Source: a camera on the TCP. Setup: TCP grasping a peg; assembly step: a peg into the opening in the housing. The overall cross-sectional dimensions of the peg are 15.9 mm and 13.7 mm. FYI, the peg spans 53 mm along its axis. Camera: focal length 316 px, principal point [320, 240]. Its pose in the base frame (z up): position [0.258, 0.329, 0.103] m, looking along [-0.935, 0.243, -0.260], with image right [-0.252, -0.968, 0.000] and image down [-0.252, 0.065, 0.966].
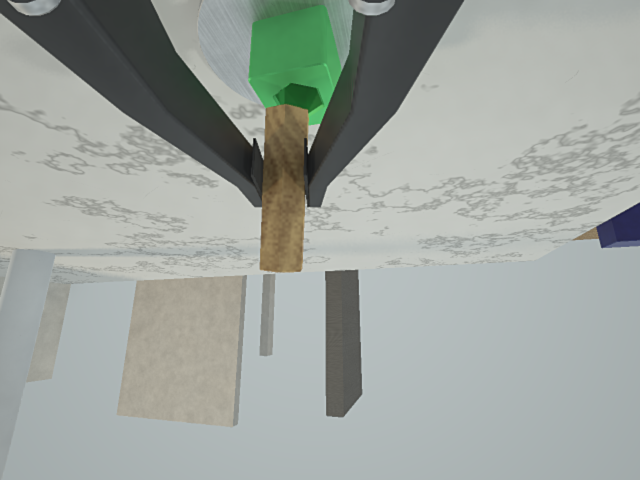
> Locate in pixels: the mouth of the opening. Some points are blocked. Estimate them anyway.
[299, 101]

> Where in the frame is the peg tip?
[288, 112]

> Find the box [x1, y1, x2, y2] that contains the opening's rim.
[276, 85, 321, 116]

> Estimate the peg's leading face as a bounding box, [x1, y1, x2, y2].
[266, 103, 308, 120]

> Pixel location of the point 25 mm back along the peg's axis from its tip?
[285, 187]

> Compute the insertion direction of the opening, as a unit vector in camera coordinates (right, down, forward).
[0.00, -0.97, 0.26]

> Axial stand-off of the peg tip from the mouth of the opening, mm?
6.8 mm

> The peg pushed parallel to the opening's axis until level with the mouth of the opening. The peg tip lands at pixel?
[288, 95]

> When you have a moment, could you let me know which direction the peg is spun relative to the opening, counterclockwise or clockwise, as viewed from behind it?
Clockwise

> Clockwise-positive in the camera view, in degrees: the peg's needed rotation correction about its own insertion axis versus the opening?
-14.6°

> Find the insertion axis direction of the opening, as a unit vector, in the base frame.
[0.00, 0.00, -1.00]

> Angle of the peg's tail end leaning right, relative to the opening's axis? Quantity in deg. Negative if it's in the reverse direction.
-0.9

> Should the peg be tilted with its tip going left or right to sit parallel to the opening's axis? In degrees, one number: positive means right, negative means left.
-0.9

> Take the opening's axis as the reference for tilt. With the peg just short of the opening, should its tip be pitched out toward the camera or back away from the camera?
Back away from the camera

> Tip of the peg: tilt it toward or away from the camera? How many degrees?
Away, 17.2°

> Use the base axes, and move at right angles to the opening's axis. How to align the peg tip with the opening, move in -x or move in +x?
-x

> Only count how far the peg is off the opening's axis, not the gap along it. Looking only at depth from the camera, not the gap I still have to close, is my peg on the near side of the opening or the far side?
It's on the near side.

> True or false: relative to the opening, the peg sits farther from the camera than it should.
False

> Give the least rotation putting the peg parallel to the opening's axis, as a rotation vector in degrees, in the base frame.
[7, 16, 0]

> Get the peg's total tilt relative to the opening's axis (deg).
17.2
